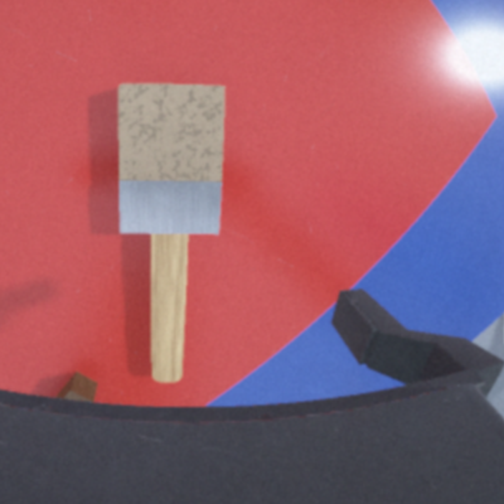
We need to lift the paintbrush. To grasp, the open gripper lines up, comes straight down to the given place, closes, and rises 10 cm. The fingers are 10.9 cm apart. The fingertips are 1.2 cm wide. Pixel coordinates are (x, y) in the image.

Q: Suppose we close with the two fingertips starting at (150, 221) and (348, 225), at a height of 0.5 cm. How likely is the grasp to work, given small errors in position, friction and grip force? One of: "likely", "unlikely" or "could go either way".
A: unlikely
